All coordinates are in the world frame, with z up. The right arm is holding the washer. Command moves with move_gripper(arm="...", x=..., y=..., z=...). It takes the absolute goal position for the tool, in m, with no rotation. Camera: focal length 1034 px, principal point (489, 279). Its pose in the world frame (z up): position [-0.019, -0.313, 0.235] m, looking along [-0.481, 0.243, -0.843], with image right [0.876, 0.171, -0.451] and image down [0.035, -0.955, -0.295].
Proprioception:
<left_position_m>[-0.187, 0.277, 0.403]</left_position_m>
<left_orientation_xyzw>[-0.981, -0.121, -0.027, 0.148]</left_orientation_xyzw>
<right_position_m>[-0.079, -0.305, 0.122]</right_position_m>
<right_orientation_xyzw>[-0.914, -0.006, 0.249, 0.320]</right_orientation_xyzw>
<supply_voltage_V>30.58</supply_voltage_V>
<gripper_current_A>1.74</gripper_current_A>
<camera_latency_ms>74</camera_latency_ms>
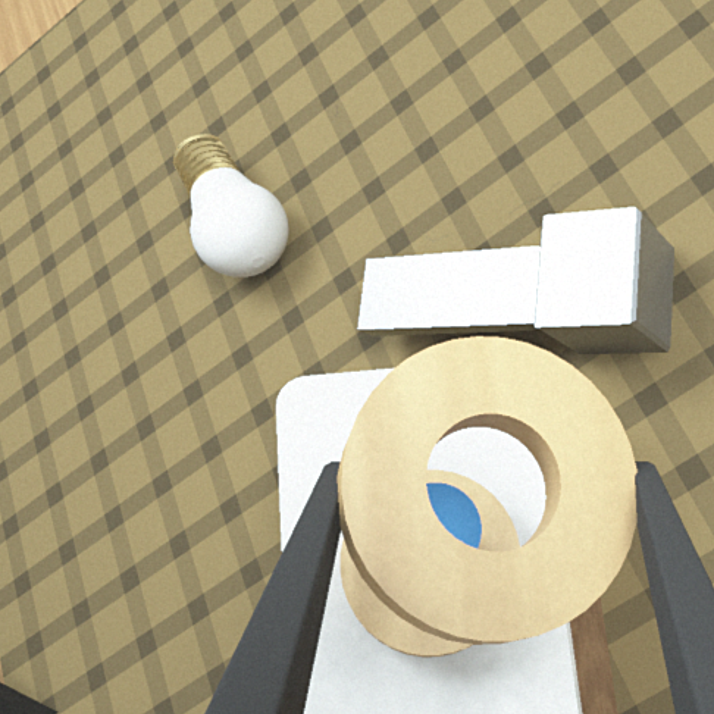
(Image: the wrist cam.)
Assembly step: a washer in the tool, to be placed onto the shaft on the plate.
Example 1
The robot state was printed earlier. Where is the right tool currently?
[-0.079, -0.305, 0.122]
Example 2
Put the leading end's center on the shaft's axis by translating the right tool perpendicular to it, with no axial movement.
move_gripper(arm="right", x=-0.084, y=-0.303, z=0.124)
